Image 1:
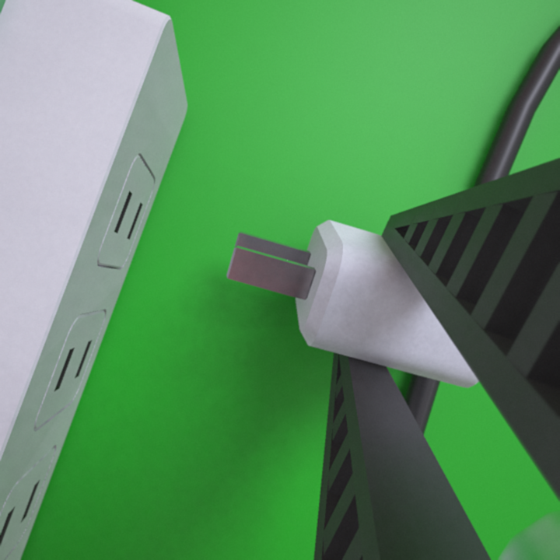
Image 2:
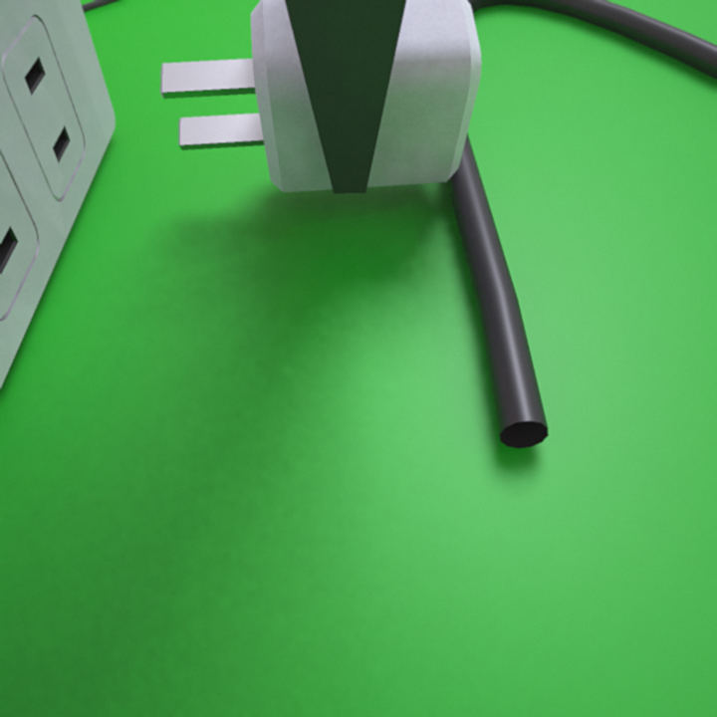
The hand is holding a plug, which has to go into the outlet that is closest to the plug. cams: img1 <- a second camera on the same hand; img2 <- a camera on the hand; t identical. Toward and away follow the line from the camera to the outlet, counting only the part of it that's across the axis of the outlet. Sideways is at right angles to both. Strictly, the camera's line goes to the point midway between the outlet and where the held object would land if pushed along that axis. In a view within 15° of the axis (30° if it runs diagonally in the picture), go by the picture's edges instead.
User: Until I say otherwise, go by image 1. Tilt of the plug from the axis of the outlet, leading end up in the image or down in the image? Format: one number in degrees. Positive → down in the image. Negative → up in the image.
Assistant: 4
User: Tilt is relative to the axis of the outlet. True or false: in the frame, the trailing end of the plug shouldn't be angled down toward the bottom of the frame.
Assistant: False
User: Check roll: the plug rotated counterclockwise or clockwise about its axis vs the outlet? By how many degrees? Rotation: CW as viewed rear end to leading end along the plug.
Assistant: counterclockwise, 19 deg
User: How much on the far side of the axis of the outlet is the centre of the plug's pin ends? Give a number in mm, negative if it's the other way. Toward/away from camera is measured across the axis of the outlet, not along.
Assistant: 0
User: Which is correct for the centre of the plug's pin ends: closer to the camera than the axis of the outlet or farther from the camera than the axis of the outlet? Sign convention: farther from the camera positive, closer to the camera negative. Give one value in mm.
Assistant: 0
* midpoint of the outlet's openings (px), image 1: (129, 216)
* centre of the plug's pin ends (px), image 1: (232, 252)
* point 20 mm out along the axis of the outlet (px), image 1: (226, 252)
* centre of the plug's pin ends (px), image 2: (170, 109)
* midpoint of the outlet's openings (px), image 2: (49, 111)
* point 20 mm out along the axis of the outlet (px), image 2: (162, 109)
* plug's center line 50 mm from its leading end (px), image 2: (450, 93)
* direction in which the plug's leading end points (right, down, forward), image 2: [-1.00, 0.08, -0.05]
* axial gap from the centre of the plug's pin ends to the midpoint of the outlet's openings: 21 mm
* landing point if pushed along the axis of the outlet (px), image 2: (49, 111)
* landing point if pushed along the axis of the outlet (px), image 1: (130, 215)
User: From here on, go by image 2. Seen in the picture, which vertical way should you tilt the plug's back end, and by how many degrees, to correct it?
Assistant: Down, 2°
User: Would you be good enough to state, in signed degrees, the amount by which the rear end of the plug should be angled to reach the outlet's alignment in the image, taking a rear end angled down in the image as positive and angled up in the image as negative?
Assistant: +2°
